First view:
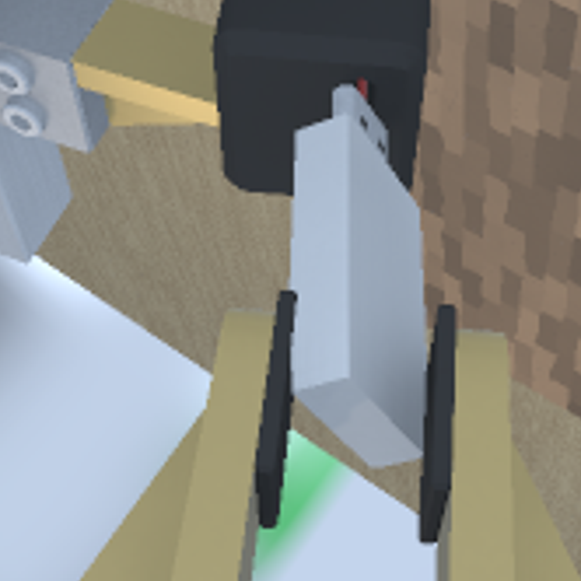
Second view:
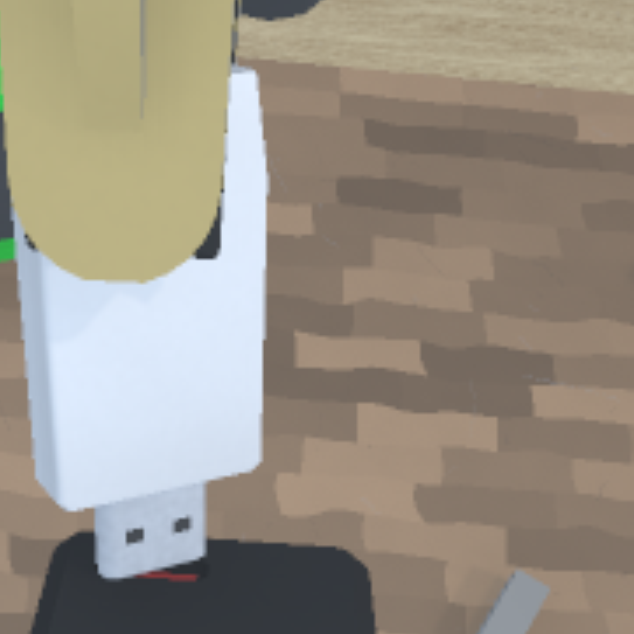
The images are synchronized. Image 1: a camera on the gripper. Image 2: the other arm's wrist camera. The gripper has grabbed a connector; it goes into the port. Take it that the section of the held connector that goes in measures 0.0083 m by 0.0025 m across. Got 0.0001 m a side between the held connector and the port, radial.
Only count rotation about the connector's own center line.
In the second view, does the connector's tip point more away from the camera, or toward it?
Away
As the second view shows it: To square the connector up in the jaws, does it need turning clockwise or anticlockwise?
Clockwise
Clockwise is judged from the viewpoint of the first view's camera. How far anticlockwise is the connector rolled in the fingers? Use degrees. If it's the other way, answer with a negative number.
+29
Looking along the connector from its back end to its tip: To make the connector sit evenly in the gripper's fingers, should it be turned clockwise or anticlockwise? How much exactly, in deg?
Clockwise, 29 degrees
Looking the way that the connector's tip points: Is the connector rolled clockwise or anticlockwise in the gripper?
Anticlockwise
